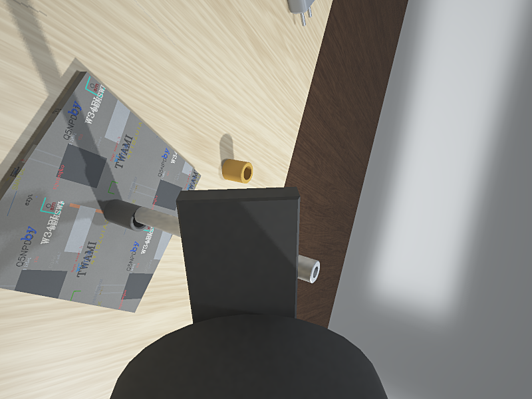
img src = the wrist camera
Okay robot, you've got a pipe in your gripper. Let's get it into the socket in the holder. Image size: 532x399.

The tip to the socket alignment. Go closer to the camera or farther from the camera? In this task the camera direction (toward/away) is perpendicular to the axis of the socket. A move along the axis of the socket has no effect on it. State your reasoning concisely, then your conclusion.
Tip at (141, 214), socket at (141, 219)
Gap along the axis ≈ 2.4 mm
Pushed straight in, it lands at (138, 213)
Its miss has a component of 4.2 px closer to the camera
Scale that way ≈ 1.3 px/mm
Offset = 4.2 / 1.3 = 3.2 mm
So: farther
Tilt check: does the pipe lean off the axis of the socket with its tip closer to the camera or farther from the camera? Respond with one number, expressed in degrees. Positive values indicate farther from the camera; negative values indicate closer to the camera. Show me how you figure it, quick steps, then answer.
Tip at (141, 214)
50 mm back along its center line: (205, 235)
If it were straight, that would be at (206, 235)
The difference has a component of 0.8 px closer to the camera
At about 1.15 px/mm, that's 0.8 / 1.15 = 0.7 mm
Its rear end leans asin(0.7 / 50) = 1° that way, so its tip points farther from the camera
So: 1
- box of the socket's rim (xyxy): [133, 211, 148, 227]
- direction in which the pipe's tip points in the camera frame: [-0.85, -0.20, 0.49]
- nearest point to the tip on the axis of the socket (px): (143, 220)
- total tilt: 1 degree
